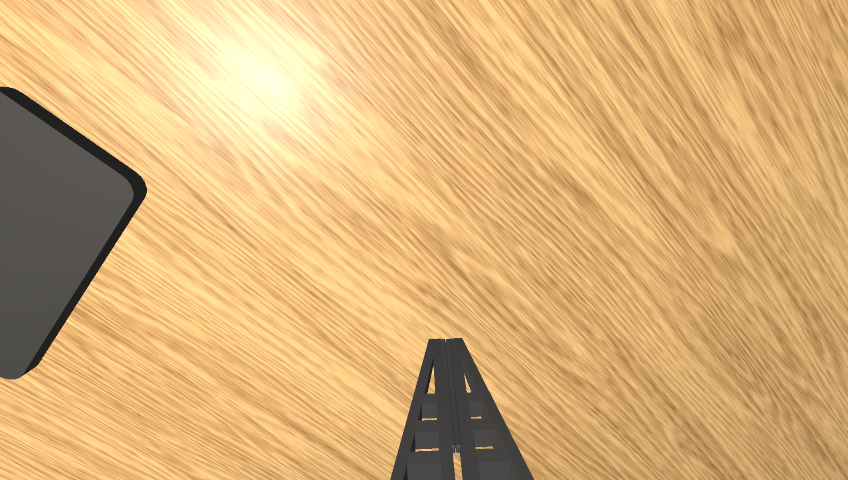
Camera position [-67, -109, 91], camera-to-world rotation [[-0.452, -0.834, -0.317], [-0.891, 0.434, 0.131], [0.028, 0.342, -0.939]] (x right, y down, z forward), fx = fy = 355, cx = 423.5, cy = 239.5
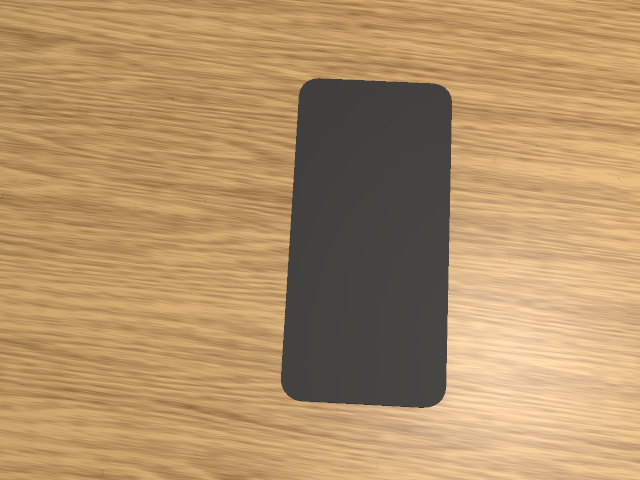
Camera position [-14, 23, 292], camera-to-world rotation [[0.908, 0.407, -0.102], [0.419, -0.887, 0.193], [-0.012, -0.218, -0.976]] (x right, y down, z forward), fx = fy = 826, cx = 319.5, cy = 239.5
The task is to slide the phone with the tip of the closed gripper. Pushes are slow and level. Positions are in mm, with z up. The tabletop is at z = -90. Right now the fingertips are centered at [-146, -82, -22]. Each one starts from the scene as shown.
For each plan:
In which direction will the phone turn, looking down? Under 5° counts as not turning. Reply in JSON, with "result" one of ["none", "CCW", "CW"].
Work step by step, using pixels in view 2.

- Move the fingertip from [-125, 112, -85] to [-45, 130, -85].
Center of mass: [369, 237]
Path: [197, 152] to [366, 186]
Looking along the push, its line passes 24 mm left of the center of mass.
Pushing on the left turns it clockwise.
Answer: {"result": "CW"}

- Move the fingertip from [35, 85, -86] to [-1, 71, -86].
Center of mass: [369, 237]
Path: [484, 343] to [400, 338]
Looking along the push, its line passes 46 mm left of the center of mass.
Pushing on the left turns it clockwise.
Answer: {"result": "CW"}

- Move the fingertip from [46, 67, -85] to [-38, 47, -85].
Center of mass: [369, 237]
Path: [492, 391] to [303, 353]
Looking along the push, its line passes 59 mm left of the center of mass.
Pushing on the left turns it clockwise.
Answer: {"result": "CW"}

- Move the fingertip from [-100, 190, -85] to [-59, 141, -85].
Center of mass: [369, 237]
Path: [314, 36] to [347, 154]
Looking along the push, its line passes 1 mm left of the center of mass.
That leaves almost no lever to turn it.
Answer: {"result": "none"}

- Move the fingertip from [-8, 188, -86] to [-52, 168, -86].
Center of mass: [369, 237]
Path: [484, 112] to [384, 114]
Looking along the push, its line passes 61 mm right of the center of mass.
Pushing on the right turns it counterclockwise.
Answer: {"result": "CCW"}

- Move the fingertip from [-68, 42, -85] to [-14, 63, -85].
Center of mass: [369, 237]
Path: [239, 335] to [367, 342]
Looking along the push, its line passes 49 mm right of the center of mass.
Pushing on the right turns it counterclockwise.
Answer: {"result": "CCW"}
